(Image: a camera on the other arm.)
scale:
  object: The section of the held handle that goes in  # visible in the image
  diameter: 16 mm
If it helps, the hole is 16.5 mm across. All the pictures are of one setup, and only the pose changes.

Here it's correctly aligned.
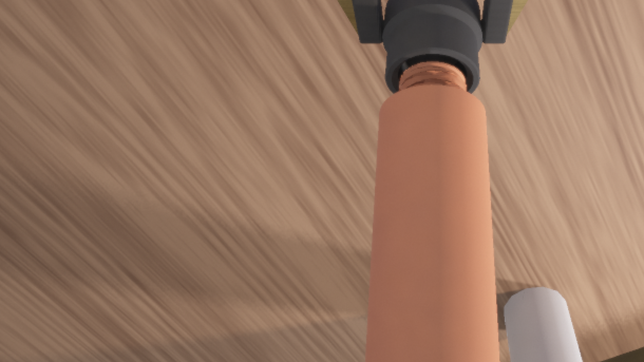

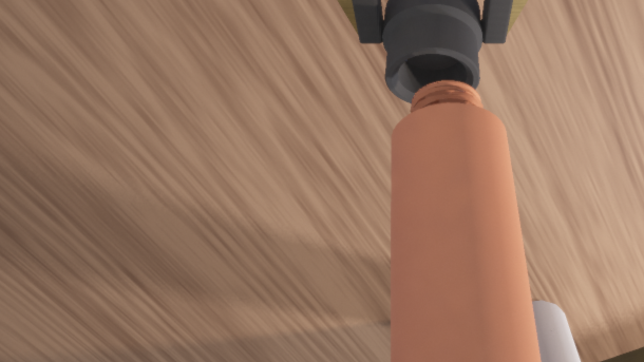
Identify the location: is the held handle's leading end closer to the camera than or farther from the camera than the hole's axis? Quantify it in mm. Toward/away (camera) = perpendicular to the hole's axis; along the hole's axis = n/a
Closer, 2.5 mm
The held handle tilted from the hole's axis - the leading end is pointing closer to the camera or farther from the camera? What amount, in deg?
Farther, 5°
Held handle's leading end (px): [445, 103]
